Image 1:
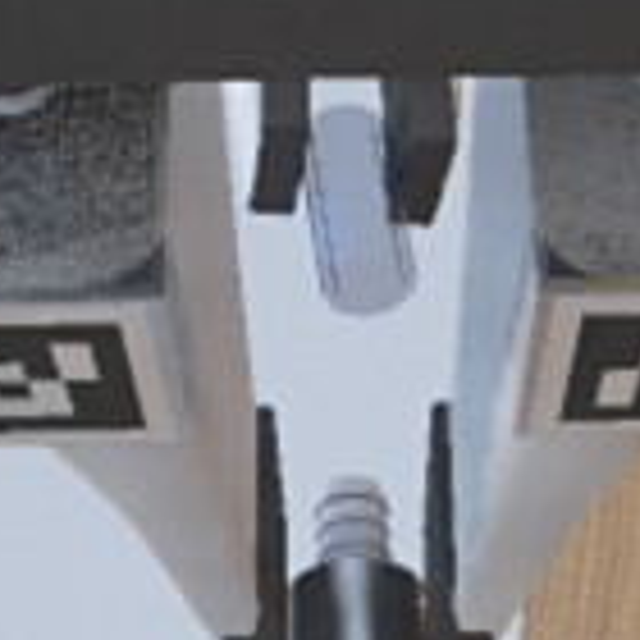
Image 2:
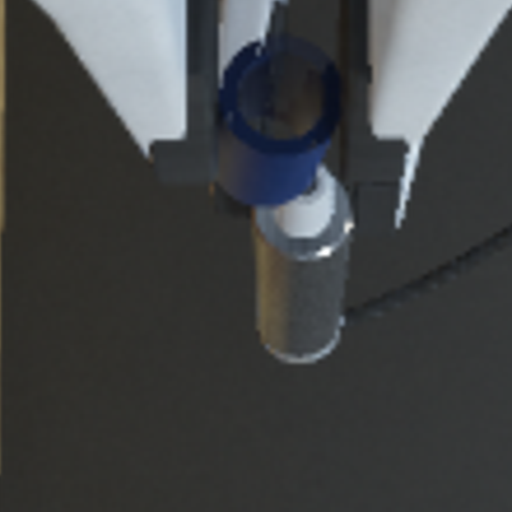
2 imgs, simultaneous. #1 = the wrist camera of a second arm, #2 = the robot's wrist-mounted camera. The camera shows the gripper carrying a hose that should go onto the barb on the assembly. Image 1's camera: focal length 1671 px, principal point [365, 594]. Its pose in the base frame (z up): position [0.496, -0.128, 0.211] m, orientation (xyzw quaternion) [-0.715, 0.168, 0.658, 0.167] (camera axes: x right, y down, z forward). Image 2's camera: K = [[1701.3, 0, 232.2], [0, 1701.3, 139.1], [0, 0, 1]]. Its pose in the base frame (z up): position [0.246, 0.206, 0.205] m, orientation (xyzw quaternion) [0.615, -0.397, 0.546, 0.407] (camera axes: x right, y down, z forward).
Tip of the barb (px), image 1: [351, 490]
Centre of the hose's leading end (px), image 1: [369, 284]
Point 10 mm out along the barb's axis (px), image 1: [348, 419]
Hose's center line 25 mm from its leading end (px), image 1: [346, 158]
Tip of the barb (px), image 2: [303, 181]
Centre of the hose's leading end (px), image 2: [264, 154]
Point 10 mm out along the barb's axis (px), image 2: [304, 158]
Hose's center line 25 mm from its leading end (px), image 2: [279, 104]
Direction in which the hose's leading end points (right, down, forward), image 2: [-0.05, 0.23, 0.97]
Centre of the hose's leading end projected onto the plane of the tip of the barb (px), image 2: [267, 247]
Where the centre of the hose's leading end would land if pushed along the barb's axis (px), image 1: [380, 533]
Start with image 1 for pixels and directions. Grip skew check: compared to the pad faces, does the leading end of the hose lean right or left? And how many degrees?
Right, 4°
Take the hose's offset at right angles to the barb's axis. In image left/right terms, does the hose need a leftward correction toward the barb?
Yes
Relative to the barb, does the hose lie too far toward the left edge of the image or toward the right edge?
It lies too far toward the right edge.
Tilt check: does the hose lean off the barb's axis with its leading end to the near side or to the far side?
Near side
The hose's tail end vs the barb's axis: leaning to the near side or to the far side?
Far side
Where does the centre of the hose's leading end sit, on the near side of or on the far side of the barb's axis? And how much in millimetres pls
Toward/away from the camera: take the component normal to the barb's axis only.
Far side, 10.7 mm
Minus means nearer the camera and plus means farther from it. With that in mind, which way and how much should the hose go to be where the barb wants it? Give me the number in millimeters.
-10.7 mm
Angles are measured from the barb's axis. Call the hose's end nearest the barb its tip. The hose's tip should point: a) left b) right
a
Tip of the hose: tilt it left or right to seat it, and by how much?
Left by 6°
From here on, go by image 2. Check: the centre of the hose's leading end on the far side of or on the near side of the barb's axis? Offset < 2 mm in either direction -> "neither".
Near side
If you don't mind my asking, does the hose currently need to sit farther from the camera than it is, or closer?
farther
